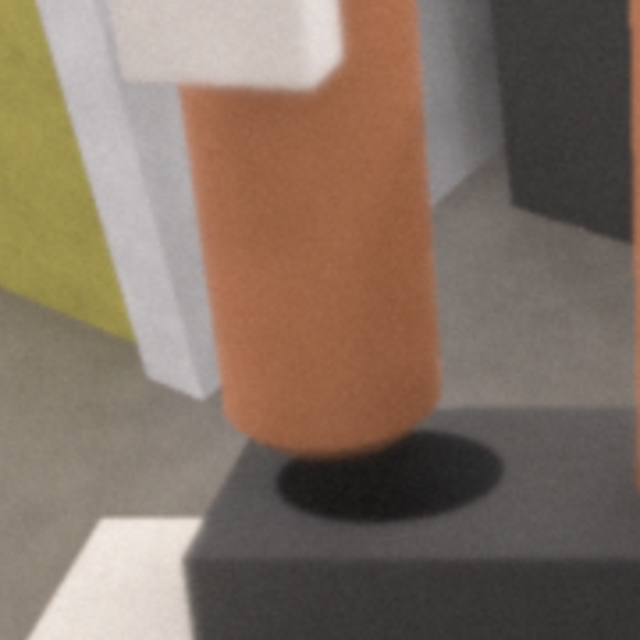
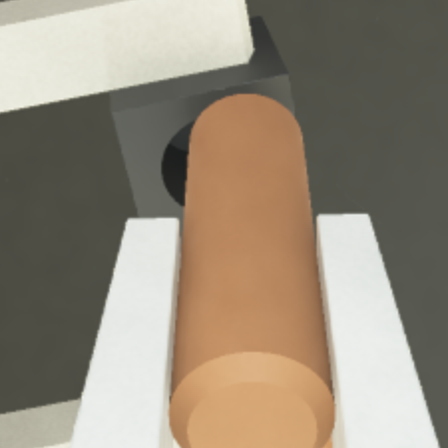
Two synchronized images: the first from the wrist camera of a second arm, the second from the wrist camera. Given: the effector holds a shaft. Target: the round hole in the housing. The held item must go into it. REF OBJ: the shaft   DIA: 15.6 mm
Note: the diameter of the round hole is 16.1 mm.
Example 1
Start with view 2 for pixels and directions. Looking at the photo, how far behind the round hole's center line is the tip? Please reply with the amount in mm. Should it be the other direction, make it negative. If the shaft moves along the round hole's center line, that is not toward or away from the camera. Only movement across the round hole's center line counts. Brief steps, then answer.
View 2: tip at [246, 139], round hole at [217, 166]
View 1: tip at [335, 416], round hole at [390, 473]
Let g be the gap along the axis, d the offset away from view 2's camera, and s the offset to the right in view 2
s ≈ 5.0 mm
In view 2 it looks -2.7 mm out along the axis: 0.46 g + 0.89 d - 0.03 s = -2.7
In view 1 it looks 4.5 mm out along the axis: 0.91 g - 0.04 d + 0.4 s = 4.5
Solving: g = 2.6 mm, d = -4.2 mm
So: -4.2

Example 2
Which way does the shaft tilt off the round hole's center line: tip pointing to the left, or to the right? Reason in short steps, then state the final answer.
Tip at [246, 139]
50 mm back along its center line: [251, 376]
If it were straight, that would be at [317, 357]
The difference has a component of 69.1 px to the left
At about 10.24 px/mm, that's 69.1 / 10.24 = 6.7 mm
Its rear end leans asin(6.7 / 50) = 8° that way, so its tip points to the right
So: right
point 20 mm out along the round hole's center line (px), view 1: [368, 196]
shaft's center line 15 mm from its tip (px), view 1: [315, 224]
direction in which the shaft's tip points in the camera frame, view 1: [0.03, 0.85, 0.52]
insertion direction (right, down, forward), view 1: [0.04, 0.91, 0.40]
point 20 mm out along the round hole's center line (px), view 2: [235, 237]
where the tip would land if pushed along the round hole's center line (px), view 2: [243, 131]
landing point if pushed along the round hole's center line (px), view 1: [338, 447]
